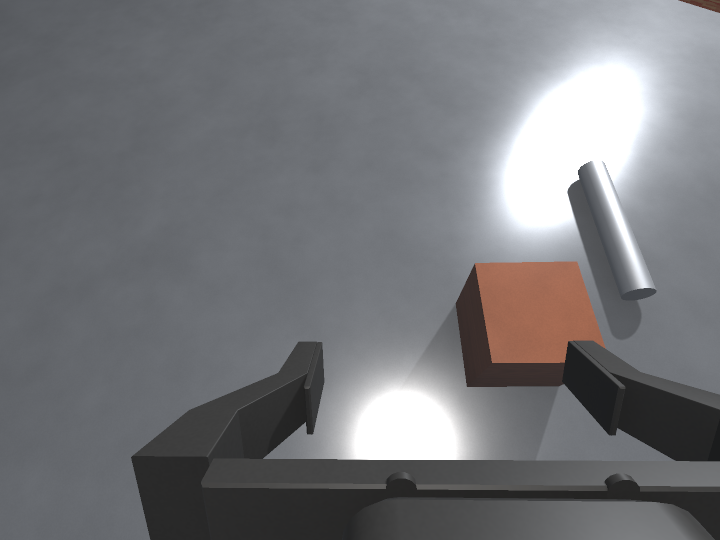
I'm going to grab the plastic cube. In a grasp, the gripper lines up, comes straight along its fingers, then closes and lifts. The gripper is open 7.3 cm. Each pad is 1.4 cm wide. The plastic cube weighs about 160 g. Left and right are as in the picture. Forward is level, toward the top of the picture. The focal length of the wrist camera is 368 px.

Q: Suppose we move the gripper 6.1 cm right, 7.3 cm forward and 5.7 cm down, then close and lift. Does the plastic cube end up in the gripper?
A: No.

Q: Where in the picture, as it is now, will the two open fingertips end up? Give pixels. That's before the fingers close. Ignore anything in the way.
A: (456, 253) and (596, 251)

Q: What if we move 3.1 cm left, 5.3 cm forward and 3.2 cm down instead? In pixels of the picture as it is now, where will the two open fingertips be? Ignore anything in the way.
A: (270, 266) and (431, 264)

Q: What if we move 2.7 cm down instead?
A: (332, 380) and (531, 380)
